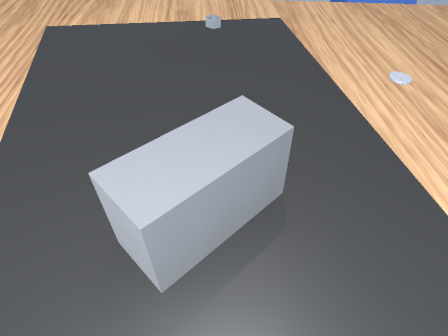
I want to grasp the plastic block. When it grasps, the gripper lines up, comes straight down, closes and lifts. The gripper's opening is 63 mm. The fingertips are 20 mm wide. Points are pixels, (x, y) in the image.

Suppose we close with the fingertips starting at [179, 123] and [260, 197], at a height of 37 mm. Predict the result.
It's held firmly, and lifts cleanly.
